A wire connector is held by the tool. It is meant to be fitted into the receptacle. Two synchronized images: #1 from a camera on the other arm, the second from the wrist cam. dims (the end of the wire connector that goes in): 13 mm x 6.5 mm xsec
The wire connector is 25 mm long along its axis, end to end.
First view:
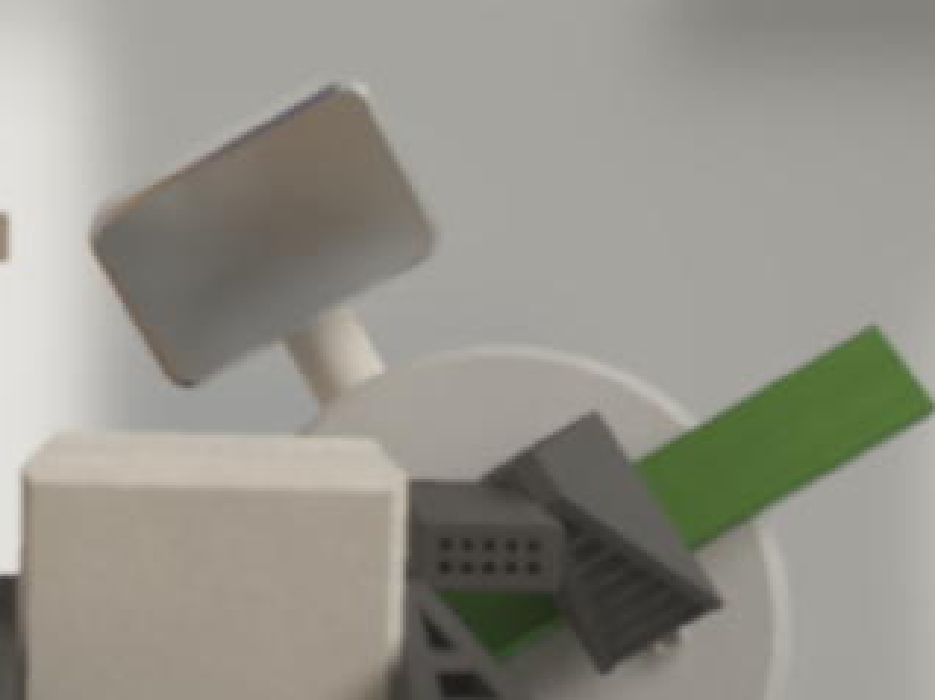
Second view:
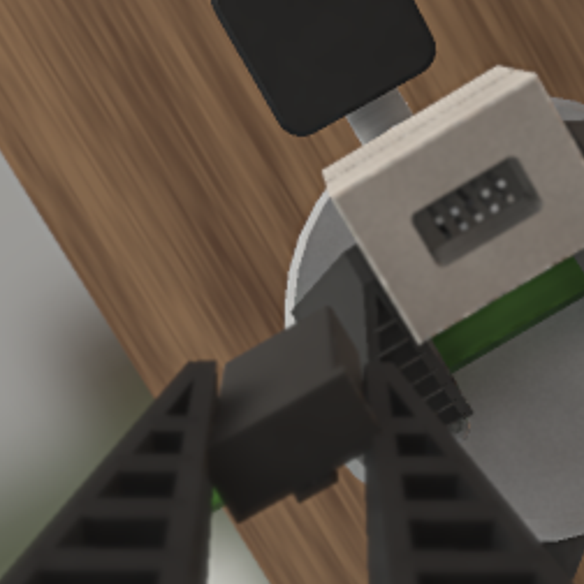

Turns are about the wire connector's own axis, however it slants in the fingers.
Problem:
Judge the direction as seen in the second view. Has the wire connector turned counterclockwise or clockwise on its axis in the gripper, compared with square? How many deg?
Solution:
31 deg counterclockwise

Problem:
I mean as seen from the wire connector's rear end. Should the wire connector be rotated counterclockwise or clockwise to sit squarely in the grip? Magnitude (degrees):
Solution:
31 deg clockwise

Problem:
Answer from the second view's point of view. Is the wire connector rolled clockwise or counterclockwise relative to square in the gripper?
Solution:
counterclockwise
